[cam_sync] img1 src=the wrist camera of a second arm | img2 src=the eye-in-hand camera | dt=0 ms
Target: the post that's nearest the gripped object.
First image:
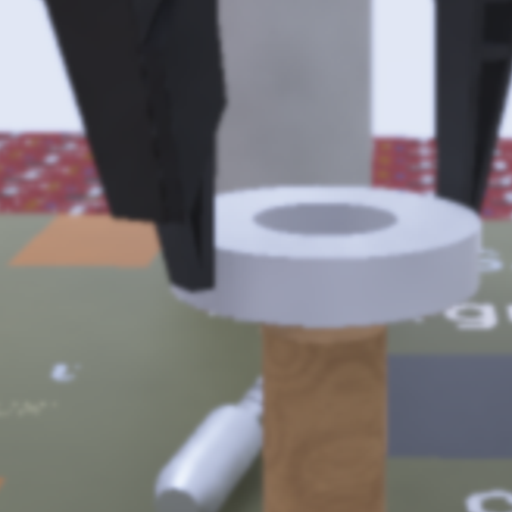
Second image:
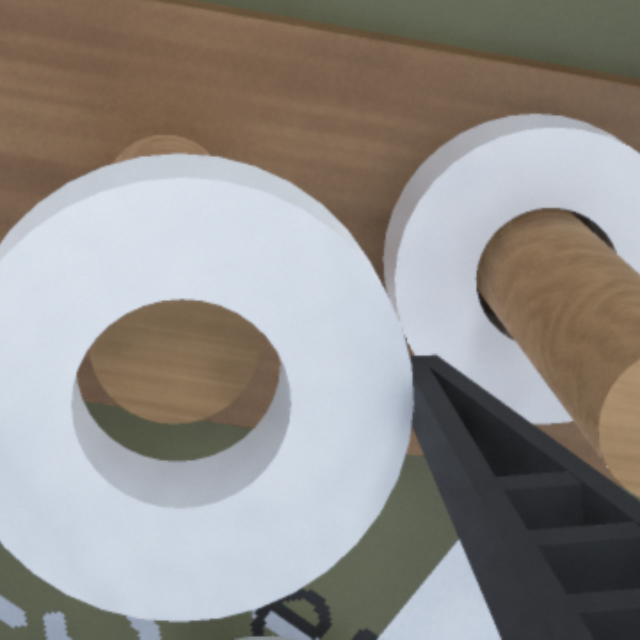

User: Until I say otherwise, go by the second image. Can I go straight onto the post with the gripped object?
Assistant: Yes. It's lined up and straight, so guide it straight on.
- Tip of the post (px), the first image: (324, 323)
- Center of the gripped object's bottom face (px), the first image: (325, 281)
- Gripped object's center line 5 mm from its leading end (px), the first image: (325, 244)
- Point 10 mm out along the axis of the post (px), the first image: (324, 249)
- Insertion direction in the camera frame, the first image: [-0.02, 0.97, 0.25]
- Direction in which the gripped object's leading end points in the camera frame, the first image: [-0.02, 0.97, 0.25]
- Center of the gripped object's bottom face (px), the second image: (178, 364)
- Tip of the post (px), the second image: (174, 342)
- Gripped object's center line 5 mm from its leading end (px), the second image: (180, 387)
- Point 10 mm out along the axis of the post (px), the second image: (177, 385)
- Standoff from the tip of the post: 5.6 mm
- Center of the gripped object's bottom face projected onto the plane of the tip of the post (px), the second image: (176, 341)
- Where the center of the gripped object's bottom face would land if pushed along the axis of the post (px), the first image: (325, 322)
